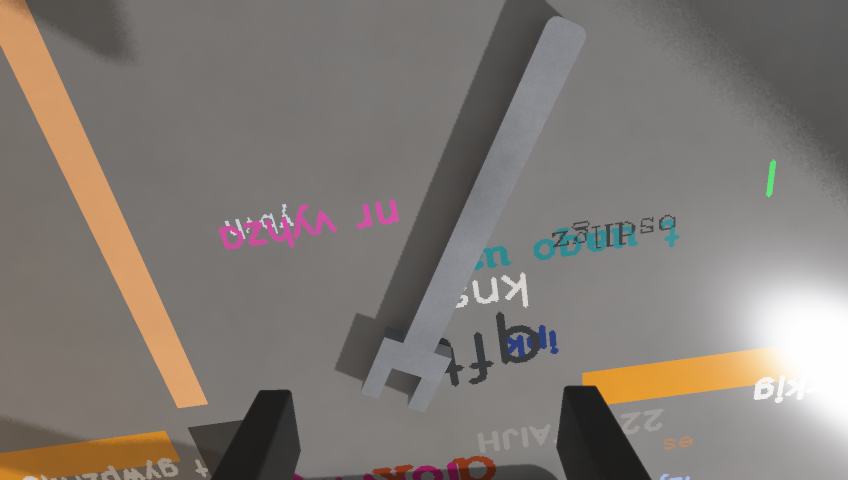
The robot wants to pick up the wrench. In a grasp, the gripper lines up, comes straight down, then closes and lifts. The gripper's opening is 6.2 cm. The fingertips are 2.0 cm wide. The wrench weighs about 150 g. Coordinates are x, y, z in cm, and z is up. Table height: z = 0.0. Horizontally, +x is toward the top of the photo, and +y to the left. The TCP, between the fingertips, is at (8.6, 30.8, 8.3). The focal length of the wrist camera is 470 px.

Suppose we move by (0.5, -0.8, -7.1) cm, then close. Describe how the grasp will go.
The fingers miss it, and close on air.

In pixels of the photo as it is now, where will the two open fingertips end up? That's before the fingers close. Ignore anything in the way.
(364, 266) and (531, 264)
